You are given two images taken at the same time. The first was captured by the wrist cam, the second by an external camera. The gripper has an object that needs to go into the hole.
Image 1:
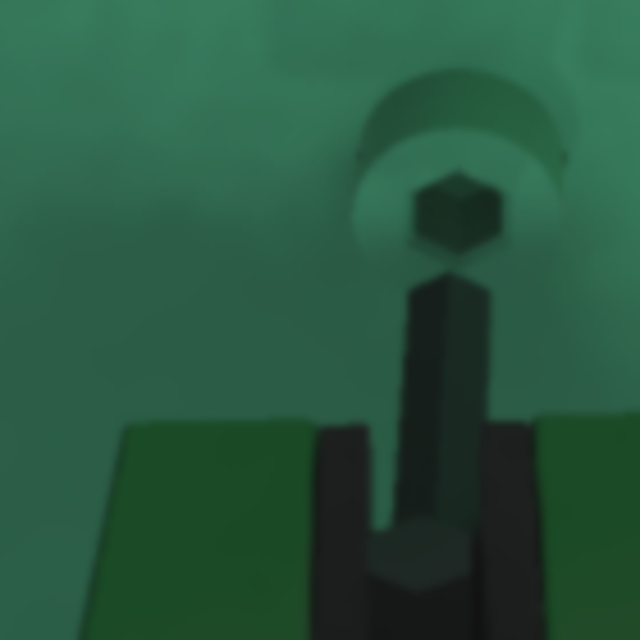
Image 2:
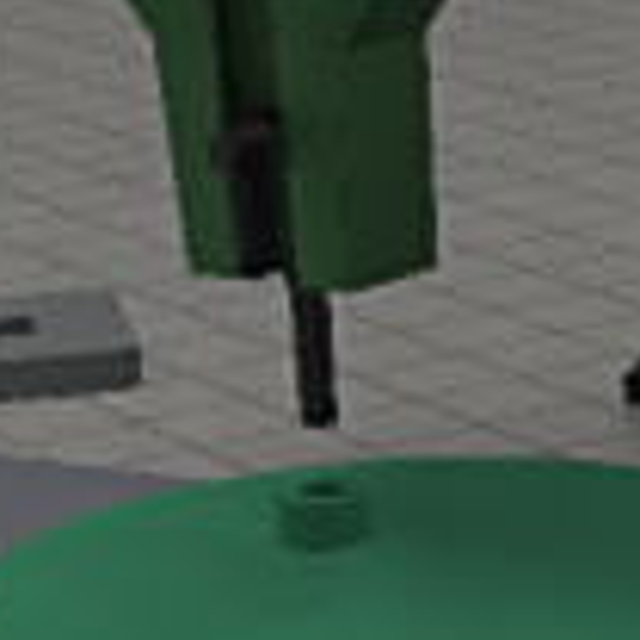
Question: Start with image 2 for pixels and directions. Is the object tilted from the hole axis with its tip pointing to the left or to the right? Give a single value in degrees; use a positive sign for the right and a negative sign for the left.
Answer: -0.1
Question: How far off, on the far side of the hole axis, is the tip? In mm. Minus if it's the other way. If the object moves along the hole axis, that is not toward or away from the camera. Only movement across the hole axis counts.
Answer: -0.1
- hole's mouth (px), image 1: x=457, y=218
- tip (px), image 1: x=450, y=307
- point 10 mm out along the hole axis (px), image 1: x=452, y=331
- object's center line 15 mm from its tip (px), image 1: x=440, y=492
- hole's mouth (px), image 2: x=322, y=490
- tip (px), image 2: x=318, y=424
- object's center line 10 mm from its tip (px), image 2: x=312, y=342
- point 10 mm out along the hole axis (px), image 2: x=316, y=407
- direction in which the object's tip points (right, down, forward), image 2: [0.04, 0.95, 0.31]
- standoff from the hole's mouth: 7.9 mm
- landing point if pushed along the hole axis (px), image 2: x=323, y=490
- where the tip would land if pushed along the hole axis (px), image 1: x=454, y=218
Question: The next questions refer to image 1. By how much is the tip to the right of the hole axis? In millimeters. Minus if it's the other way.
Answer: -0.2
